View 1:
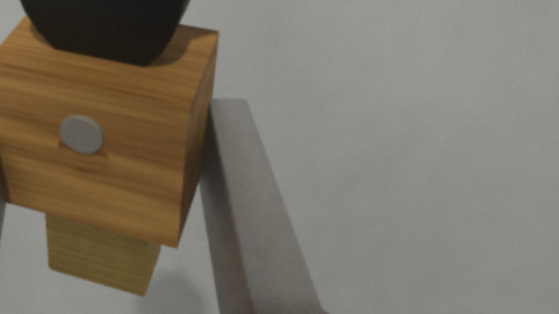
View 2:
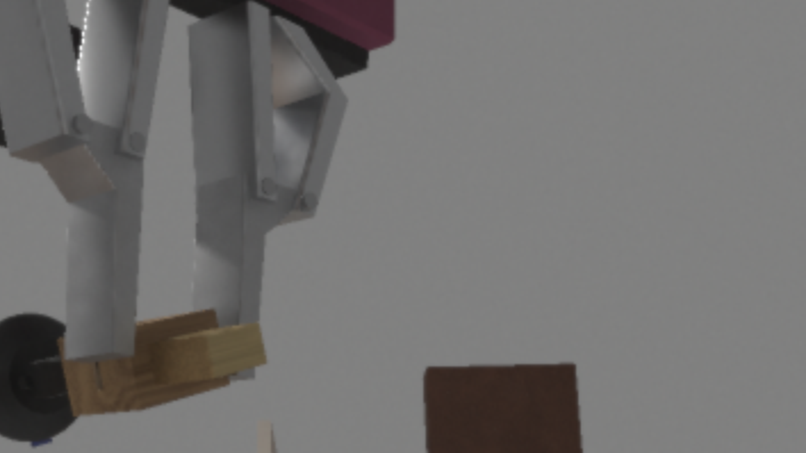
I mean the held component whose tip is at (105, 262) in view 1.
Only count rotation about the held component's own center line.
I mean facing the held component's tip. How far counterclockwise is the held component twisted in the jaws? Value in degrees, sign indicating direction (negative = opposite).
19
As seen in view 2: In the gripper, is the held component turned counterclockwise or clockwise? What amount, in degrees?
Counterclockwise, 19°
